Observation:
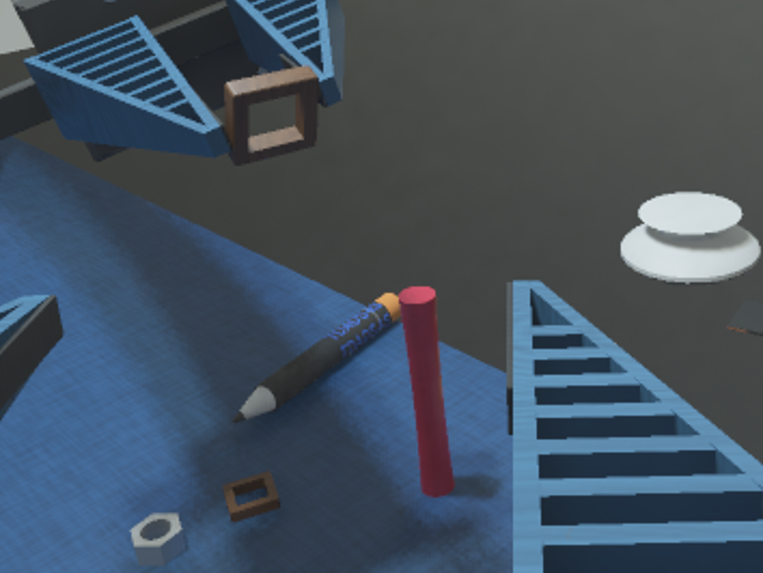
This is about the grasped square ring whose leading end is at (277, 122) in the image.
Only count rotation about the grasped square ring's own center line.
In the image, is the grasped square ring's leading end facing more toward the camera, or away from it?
toward

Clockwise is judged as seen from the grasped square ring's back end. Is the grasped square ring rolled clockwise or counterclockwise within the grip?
counterclockwise
